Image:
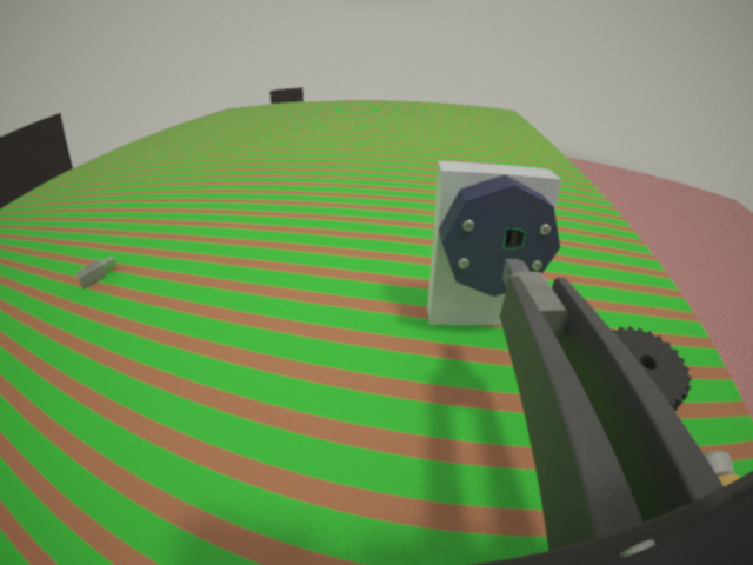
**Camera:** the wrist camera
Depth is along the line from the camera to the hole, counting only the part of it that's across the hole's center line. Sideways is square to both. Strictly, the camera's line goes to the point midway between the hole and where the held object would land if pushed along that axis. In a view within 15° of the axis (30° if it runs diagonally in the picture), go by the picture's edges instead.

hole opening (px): [514, 239]
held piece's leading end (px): [513, 268]
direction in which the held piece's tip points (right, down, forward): [0.01, -0.53, 0.85]
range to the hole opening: 14.7 cm
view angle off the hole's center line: 33°
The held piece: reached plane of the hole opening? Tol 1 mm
no
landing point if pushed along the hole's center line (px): [502, 246]
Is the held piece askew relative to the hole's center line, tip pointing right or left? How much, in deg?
3° left
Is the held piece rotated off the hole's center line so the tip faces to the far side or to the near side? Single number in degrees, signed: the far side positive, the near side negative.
+1
